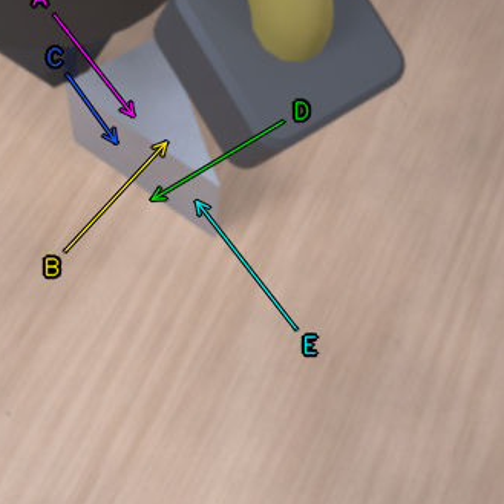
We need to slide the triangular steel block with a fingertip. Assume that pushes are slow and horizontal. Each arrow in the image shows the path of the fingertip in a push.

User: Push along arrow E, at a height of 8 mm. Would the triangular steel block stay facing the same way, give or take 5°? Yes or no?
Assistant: Yes
